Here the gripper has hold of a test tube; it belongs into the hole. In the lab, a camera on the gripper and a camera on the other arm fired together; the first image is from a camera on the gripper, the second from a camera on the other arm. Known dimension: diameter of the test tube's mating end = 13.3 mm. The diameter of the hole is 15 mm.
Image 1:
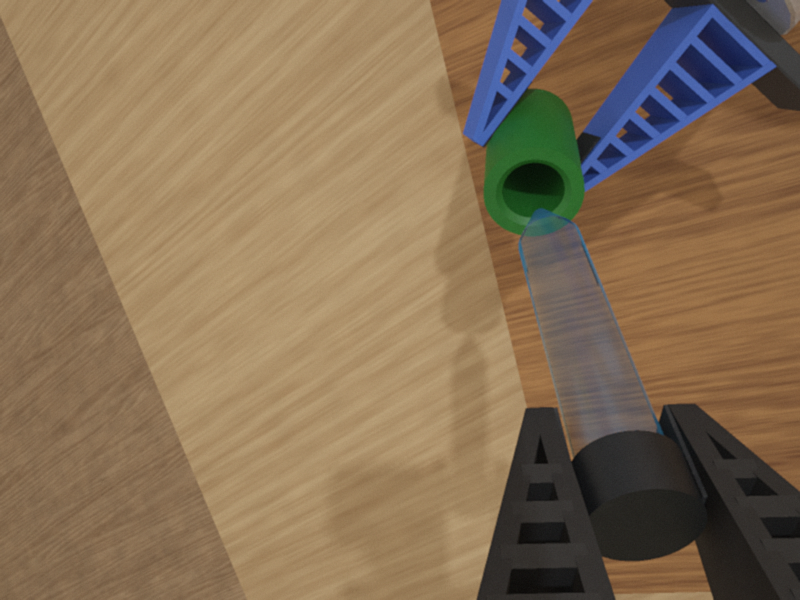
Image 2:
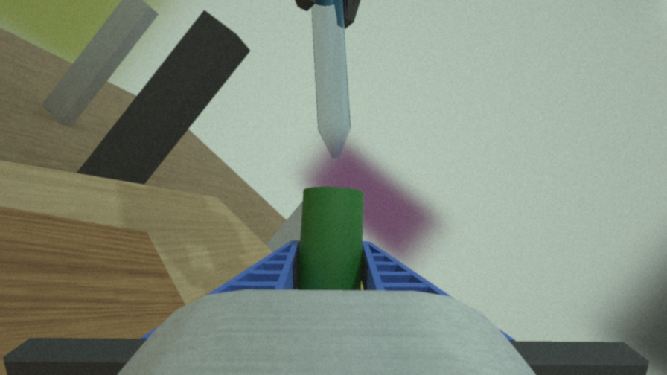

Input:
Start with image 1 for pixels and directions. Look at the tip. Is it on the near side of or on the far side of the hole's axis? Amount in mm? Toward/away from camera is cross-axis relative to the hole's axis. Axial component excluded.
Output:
1.7 mm to the near side
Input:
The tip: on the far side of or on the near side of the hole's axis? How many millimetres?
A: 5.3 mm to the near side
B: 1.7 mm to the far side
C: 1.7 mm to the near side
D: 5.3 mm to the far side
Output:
C
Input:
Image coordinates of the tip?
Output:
[540, 215]
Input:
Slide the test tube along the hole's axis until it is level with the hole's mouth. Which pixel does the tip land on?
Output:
[538, 186]
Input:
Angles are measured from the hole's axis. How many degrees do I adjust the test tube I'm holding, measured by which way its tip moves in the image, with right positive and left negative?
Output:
7°
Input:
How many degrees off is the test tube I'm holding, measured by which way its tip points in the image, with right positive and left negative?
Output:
-7°
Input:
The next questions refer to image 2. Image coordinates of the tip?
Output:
[336, 158]
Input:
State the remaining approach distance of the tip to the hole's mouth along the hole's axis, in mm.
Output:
13.5 mm
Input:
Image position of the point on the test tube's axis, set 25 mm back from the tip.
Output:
[332, 97]
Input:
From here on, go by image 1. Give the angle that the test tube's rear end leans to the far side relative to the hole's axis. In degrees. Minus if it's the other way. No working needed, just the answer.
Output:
1
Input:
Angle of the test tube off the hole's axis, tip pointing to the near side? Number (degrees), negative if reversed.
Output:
1
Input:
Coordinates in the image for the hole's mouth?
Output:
[533, 193]
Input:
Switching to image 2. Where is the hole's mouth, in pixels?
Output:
[333, 192]
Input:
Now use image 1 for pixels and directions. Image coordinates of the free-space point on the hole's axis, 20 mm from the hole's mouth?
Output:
[535, 237]
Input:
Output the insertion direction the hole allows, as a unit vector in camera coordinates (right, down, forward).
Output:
[0.13, -0.60, 0.79]
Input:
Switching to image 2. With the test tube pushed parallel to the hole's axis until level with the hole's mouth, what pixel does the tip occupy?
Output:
[334, 191]
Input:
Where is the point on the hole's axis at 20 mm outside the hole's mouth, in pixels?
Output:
[335, 143]
